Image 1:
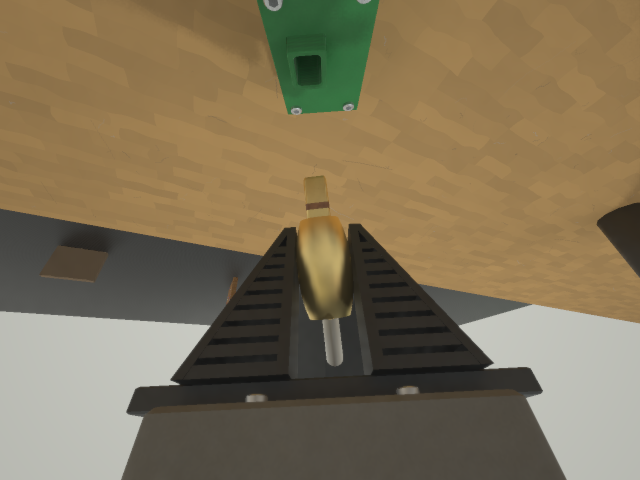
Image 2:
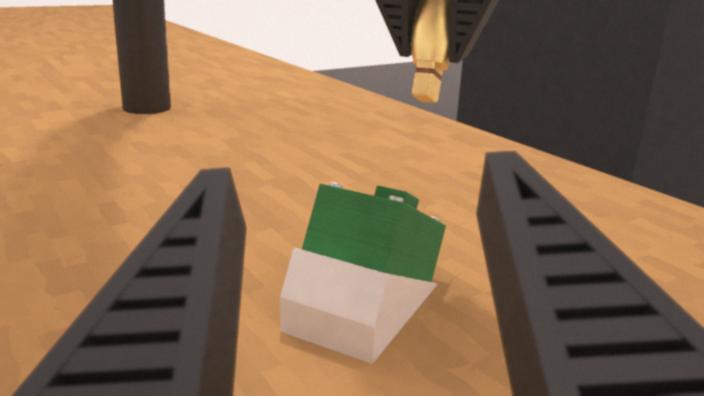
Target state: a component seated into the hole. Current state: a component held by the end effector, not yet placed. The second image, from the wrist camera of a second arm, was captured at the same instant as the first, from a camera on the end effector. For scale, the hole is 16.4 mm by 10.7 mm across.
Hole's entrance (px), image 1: (308, 72)
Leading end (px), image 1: (315, 182)
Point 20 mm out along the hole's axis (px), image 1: (311, 119)
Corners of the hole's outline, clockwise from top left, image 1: (293, 58), (321, 55), (321, 85), (298, 87)
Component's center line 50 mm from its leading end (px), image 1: (329, 307)
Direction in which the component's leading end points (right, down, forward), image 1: [-0.11, -0.98, 0.15]
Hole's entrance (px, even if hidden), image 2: (398, 192)
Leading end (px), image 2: (424, 99)
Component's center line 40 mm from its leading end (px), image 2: (438, 16)
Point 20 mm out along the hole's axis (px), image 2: (409, 151)
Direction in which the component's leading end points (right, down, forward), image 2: [-0.17, 0.98, -0.02]
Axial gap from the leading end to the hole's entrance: 46 mm
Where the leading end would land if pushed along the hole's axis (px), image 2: (399, 192)
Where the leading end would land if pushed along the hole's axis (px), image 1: (308, 75)

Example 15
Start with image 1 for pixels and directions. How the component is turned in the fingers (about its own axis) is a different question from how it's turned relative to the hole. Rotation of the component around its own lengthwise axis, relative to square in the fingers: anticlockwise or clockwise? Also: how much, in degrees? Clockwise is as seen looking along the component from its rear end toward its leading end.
0°

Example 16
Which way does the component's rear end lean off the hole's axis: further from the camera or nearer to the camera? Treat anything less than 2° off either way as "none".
Nearer

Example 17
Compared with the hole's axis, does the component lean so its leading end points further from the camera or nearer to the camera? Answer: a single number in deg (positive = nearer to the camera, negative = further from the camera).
-5

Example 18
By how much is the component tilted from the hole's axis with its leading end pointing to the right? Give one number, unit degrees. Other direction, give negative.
-3

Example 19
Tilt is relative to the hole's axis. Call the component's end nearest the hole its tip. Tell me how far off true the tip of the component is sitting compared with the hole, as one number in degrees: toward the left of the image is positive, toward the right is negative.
3°

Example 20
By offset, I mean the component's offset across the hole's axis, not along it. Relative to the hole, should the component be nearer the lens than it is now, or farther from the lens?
Nearer
